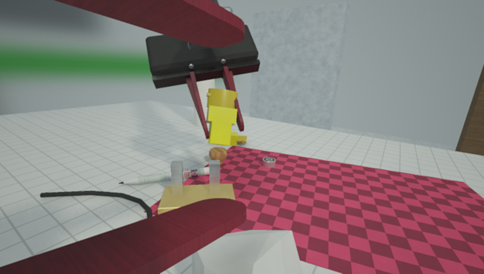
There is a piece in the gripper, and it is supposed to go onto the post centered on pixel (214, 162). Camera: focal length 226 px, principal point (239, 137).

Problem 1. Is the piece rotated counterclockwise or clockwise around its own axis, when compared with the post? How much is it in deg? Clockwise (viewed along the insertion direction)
5° counterclockwise
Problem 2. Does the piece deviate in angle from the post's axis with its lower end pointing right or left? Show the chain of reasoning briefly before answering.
Lower end at (218, 144)
50 mm back along its center line: (223, 94)
If it were straight, that would be at (218, 93)
The difference has a component of 4.7 px right
At about 1.04 px/mm, that's 4.7 / 1.04 = 4.5 mm
Its upper end leans asin(4.5 / 50) = 5° that way, so its lower end points left
Final answer: Left
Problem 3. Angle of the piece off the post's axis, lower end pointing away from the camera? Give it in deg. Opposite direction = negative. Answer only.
-20
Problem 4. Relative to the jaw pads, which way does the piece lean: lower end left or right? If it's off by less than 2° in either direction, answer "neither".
Left
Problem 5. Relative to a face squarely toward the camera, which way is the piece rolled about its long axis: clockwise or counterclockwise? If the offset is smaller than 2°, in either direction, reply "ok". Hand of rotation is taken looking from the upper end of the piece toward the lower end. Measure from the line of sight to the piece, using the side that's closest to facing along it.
Counterclockwise
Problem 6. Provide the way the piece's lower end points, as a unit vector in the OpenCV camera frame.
[-0.09, 0.99, -0.07]
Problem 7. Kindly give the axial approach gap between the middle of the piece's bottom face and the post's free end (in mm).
25.8
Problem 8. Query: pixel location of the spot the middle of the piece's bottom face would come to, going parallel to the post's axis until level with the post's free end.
(218, 168)
